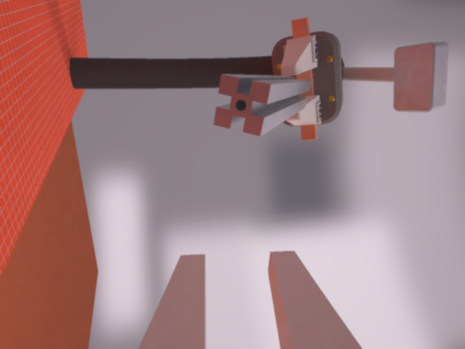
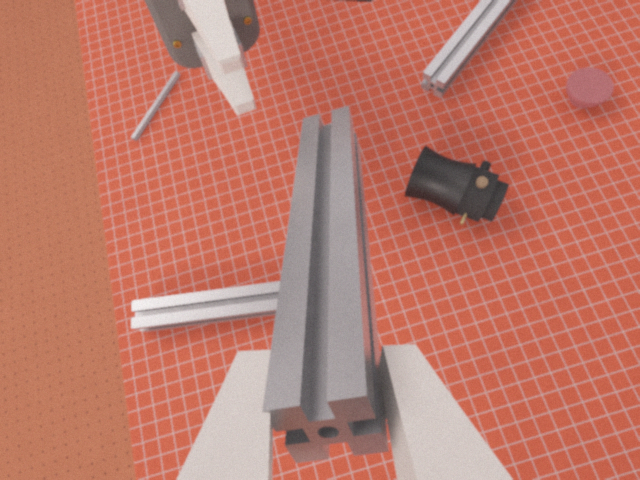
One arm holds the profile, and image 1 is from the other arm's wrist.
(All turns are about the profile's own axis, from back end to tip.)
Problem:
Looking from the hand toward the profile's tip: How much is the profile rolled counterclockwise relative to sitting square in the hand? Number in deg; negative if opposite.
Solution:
17.8
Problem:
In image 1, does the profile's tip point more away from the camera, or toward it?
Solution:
toward
